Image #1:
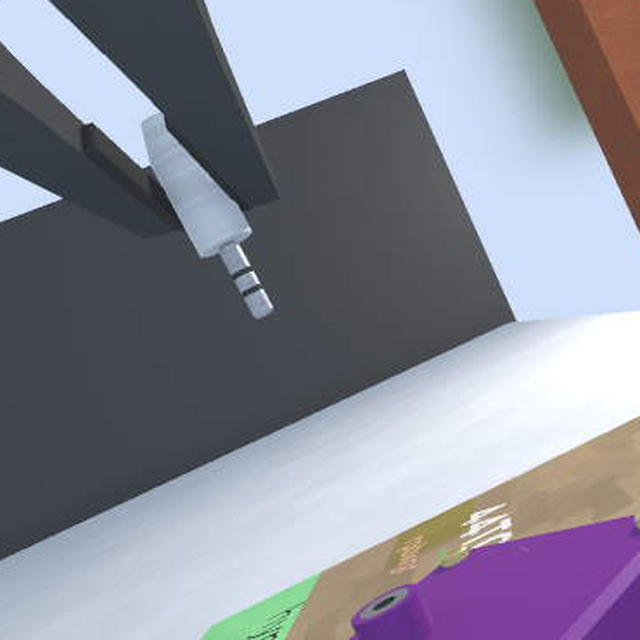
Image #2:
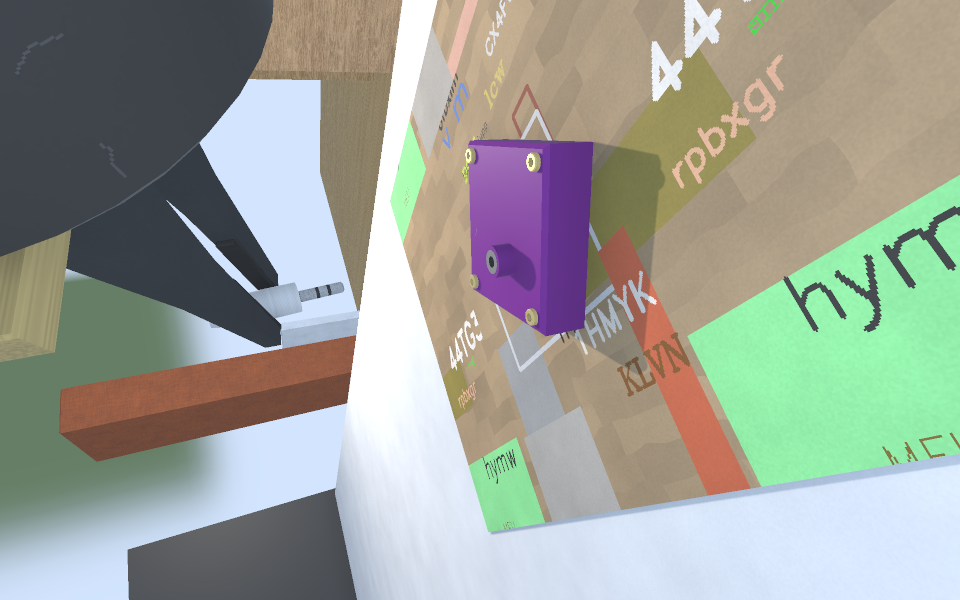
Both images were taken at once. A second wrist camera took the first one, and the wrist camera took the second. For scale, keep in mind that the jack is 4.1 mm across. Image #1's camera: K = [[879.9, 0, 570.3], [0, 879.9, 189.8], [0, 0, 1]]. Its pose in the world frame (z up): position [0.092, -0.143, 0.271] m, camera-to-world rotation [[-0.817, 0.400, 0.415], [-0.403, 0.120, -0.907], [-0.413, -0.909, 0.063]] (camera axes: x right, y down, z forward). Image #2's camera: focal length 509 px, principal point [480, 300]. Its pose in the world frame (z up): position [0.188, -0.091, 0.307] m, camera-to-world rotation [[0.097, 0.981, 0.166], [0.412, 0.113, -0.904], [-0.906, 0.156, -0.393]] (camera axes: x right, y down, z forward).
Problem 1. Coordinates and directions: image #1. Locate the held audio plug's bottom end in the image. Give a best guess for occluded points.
[265, 315]
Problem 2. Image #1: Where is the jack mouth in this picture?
[384, 603]
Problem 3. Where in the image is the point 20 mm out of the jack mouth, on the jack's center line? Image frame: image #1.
[336, 490]
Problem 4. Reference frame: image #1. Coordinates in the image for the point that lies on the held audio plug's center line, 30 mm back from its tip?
[182, 163]
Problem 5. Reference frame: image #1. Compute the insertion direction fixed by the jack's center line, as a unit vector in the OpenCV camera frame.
[0.41, 0.91, -0.06]
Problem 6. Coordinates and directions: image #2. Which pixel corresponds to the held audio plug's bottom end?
[343, 286]
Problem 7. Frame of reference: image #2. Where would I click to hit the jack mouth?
[491, 261]
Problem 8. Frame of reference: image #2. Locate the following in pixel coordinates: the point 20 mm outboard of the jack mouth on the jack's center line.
[438, 269]
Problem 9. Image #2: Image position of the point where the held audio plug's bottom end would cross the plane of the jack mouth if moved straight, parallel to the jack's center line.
[489, 265]
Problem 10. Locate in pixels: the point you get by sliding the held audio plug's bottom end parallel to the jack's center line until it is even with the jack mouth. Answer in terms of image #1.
[386, 598]
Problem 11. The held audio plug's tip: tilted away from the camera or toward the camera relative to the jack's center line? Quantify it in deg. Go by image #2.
away, 2°
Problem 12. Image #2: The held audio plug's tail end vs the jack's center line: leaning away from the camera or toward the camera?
toward
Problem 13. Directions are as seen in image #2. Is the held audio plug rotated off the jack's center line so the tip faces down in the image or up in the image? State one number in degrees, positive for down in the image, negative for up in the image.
-5
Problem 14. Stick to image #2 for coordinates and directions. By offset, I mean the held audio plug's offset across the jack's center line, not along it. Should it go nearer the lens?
Yes
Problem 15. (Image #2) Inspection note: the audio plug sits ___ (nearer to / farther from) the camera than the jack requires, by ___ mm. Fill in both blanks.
Farther from, 2 mm
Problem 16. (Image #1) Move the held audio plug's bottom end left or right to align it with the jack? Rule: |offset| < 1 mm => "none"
none
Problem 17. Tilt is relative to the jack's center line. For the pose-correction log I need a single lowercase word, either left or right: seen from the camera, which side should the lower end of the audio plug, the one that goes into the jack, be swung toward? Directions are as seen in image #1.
left
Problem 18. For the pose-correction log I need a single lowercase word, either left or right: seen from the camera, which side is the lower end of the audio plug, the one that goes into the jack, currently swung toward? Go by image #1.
right
